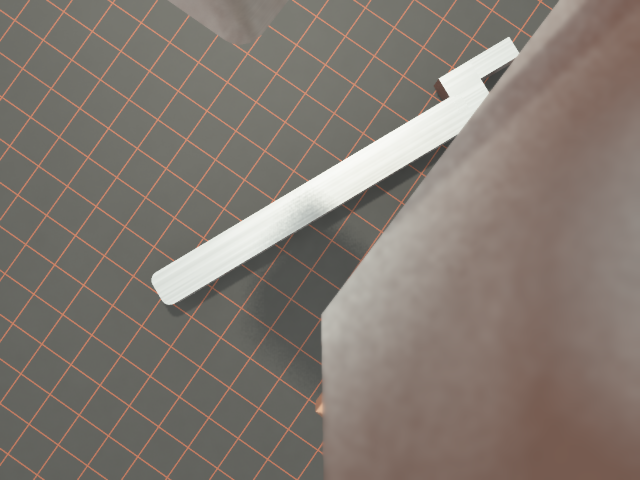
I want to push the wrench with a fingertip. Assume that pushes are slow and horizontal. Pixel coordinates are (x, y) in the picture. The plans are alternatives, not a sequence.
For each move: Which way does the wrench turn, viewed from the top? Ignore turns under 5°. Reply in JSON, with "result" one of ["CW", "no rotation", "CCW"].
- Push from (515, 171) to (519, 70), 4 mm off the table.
{"result": "CCW"}
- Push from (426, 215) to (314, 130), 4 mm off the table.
{"result": "CCW"}
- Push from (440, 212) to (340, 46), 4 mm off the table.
{"result": "CCW"}
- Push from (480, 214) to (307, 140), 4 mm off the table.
{"result": "CCW"}
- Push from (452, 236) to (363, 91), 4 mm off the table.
{"result": "CCW"}
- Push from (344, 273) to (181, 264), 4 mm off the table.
{"result": "CW"}
